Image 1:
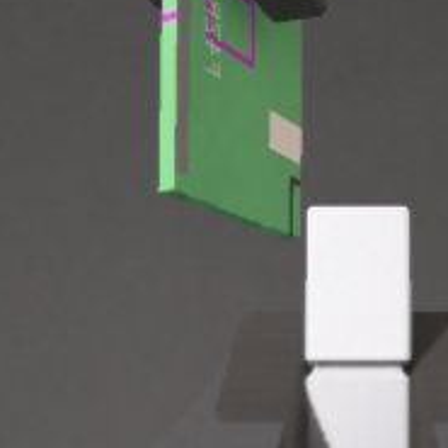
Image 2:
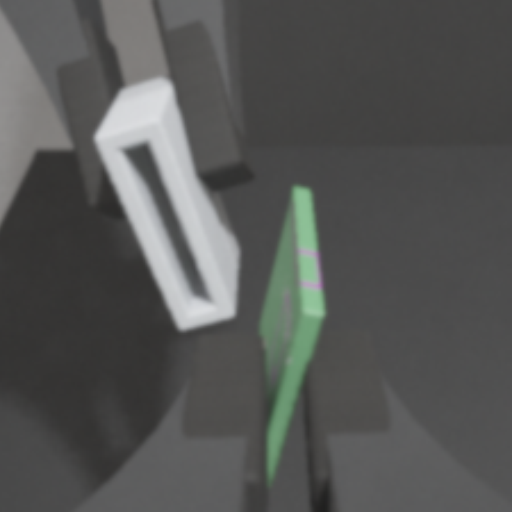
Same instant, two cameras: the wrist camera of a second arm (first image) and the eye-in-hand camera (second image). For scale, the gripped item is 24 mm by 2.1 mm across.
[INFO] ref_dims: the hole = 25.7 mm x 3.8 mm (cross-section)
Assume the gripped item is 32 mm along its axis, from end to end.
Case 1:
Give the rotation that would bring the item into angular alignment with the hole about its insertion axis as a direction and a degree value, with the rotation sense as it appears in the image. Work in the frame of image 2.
anticlockwise 29.4 deg

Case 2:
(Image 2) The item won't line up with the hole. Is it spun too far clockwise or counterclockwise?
It's spun 29.4° too far clockwise.

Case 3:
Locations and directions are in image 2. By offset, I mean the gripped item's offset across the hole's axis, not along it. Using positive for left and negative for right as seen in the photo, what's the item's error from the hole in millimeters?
-16.1 mm

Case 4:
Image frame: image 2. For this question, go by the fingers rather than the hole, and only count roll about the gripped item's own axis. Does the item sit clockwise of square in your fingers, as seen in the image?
Yes

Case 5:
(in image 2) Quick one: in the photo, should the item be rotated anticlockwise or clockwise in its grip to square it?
It should be rotated anticlockwise in its grip.

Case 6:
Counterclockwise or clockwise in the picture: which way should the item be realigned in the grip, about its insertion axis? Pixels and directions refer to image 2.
counterclockwise
